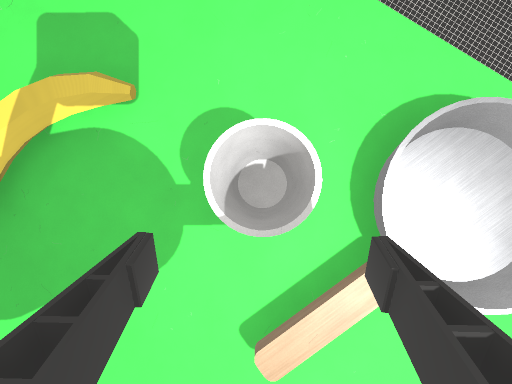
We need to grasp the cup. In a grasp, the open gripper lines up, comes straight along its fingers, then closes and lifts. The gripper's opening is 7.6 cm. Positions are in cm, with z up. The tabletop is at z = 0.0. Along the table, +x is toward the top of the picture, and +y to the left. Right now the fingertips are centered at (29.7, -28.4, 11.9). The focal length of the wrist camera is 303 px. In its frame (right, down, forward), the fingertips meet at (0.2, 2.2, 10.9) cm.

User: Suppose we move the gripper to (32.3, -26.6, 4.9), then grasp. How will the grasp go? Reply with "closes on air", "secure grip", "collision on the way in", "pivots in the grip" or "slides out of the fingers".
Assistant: collision on the way in

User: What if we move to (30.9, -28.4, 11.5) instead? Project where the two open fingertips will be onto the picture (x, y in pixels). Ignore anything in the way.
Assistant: (160, 219) and (363, 223)

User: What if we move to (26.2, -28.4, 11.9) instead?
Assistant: (155, 351) and (368, 356)
